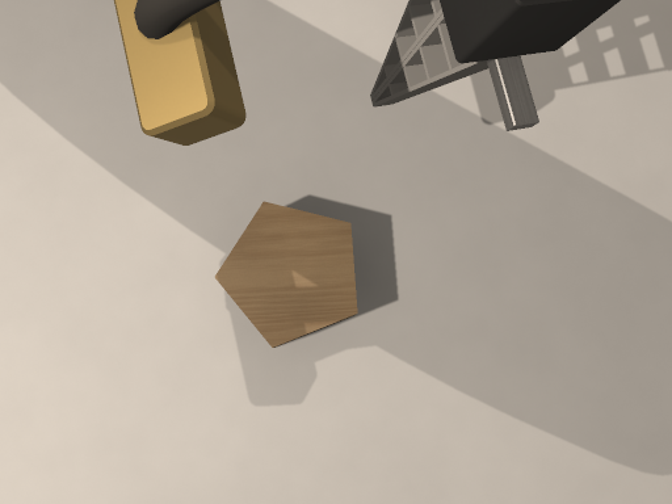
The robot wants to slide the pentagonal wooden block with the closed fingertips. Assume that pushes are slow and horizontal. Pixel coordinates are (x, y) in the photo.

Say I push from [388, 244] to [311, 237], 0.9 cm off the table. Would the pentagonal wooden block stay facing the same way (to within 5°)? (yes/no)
no
